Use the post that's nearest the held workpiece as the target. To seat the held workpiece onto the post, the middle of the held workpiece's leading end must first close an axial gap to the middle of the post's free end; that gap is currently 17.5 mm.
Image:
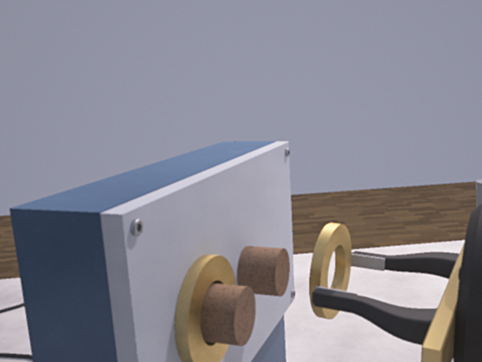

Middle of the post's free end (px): (282, 272)
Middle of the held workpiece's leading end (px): (326, 269)
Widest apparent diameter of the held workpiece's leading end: 95 px
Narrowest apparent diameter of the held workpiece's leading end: 30 px
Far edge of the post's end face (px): (289, 272)
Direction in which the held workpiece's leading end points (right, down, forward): [-0.90, -0.08, 0.43]
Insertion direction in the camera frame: [-0.95, -0.02, 0.32]
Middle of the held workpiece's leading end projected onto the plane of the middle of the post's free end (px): (289, 267)
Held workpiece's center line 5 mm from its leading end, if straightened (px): (337, 270)

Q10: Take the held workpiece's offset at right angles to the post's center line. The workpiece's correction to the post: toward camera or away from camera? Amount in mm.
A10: Toward camera, 10 mm.

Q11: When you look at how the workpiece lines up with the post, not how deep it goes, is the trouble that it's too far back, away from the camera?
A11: Yes

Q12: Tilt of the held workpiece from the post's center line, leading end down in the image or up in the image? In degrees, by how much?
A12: 4 deg up

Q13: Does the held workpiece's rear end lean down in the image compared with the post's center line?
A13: Yes

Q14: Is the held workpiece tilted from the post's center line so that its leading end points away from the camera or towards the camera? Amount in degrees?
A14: 6 deg away
